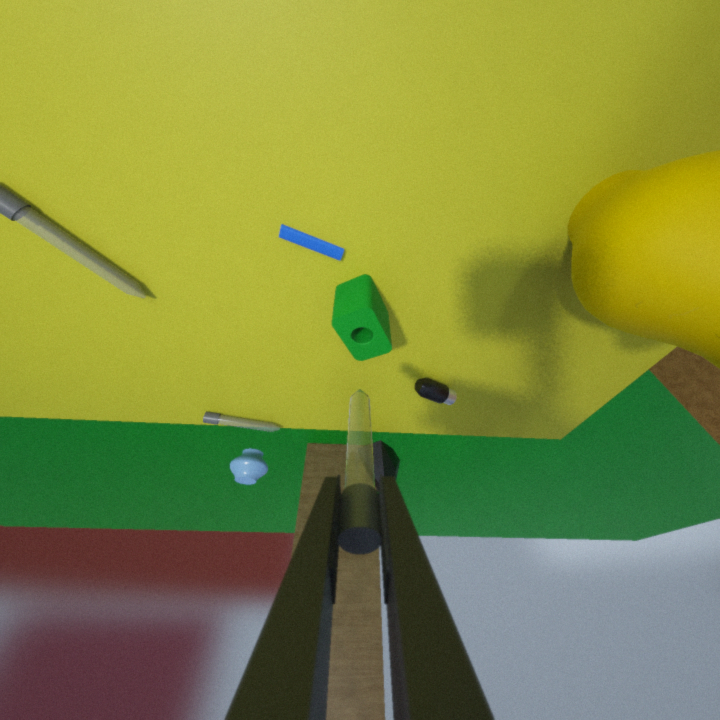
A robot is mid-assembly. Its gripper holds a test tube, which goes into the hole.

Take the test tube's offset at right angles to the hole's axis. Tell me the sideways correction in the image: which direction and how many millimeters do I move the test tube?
Right, 1 mm
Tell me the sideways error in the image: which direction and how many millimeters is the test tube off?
Left, 1 mm
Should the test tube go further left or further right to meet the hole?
right
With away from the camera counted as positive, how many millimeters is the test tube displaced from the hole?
4 mm
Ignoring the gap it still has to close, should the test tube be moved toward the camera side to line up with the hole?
Yes
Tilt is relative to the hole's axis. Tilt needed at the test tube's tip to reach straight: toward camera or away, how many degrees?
Toward, 21.9°
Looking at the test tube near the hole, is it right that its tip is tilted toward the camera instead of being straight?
No
